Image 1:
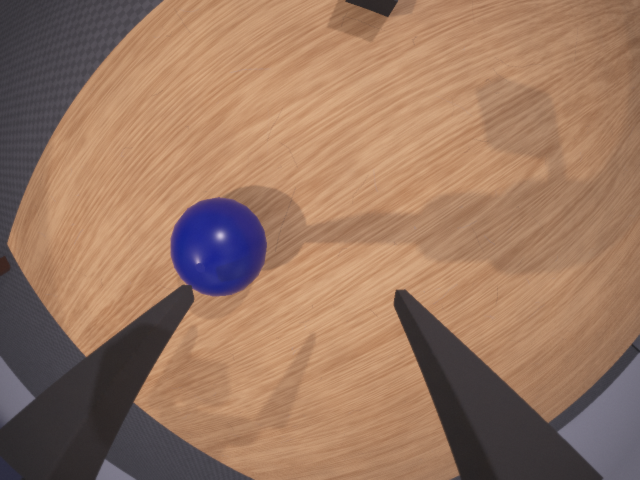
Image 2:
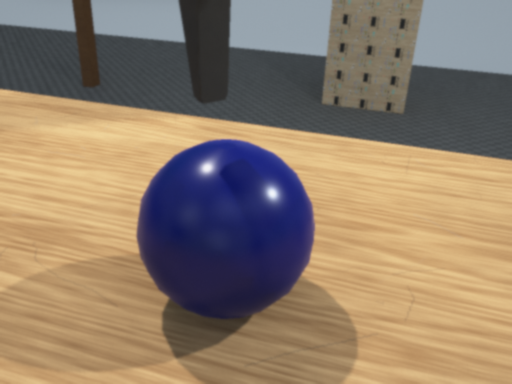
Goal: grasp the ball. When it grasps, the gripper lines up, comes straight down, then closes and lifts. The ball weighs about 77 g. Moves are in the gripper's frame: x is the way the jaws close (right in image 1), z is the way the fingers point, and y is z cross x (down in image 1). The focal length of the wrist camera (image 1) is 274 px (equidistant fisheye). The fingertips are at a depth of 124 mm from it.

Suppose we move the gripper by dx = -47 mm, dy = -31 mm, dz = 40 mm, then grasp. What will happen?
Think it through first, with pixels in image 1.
Open fingertips: [148, 212] and [300, 211]
Their height above the table: 39 mm
Way in: clear.
The fingers overlap it by 16 mm from their tips.
They meet a corner or a slope.
That's too steep for friction to hold.
Answer: It slips out as the fingers close.

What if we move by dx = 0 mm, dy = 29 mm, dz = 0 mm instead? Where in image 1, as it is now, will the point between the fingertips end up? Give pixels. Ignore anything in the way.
[292, 344]

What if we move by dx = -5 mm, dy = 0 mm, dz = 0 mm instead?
[280, 296]
